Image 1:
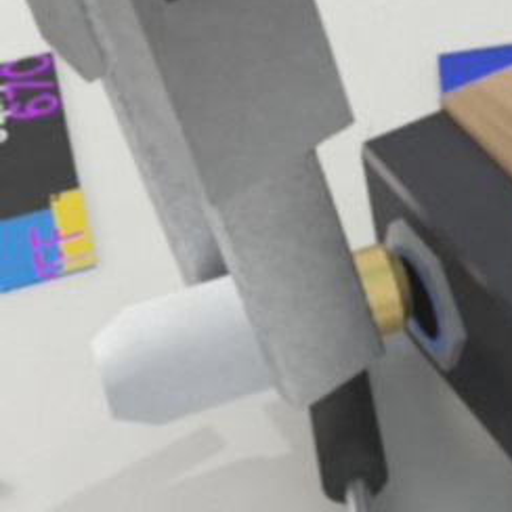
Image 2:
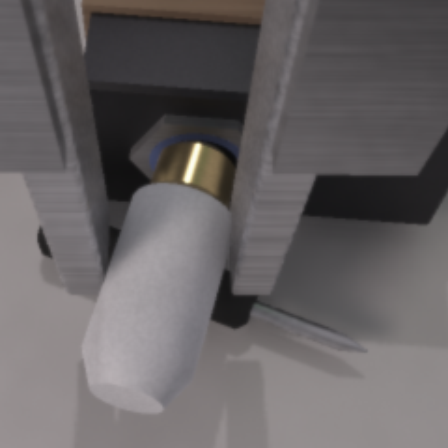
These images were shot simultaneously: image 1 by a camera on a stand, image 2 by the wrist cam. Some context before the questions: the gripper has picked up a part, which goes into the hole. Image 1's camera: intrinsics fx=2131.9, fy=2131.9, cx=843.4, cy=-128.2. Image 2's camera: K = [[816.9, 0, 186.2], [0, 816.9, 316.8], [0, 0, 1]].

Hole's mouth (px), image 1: (417, 298)
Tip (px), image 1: (403, 281)
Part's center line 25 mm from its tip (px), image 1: (267, 326)
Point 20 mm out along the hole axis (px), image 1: (317, 344)
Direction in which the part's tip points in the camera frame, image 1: [0.90, -0.25, 0.37]
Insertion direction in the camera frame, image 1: [0.80, -0.32, 0.51]
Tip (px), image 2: (200, 158)
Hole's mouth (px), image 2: (198, 164)
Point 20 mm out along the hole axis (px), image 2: (191, 246)
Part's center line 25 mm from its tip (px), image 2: (168, 262)
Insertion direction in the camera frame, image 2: [0.07, -0.91, 0.40]
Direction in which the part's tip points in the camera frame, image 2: [0.26, -0.88, 0.39]
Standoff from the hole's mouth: 2.3 mm
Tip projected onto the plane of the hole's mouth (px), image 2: (201, 149)
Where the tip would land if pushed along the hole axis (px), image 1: (414, 276)
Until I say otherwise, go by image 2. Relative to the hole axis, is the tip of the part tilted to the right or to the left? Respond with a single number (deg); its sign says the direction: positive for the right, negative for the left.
11
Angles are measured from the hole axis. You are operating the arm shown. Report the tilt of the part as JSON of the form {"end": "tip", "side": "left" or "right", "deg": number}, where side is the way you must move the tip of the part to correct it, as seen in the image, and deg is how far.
{"end": "tip", "side": "left", "deg": 11}
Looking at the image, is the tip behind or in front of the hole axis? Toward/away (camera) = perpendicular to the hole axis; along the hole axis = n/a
In front
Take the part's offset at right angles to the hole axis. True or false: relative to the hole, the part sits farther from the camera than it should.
False
